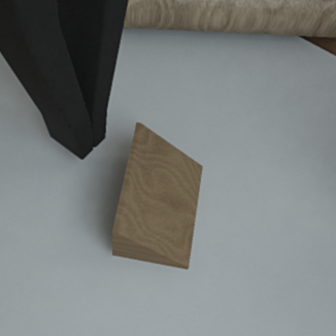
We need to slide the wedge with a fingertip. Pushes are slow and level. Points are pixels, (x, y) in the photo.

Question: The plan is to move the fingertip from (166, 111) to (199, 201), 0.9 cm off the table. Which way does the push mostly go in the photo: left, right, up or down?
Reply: down

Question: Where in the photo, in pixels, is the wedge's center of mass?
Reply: (151, 199)

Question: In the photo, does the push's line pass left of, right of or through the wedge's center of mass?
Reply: Right of it

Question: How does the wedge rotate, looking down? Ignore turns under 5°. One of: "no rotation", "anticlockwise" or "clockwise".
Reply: clockwise
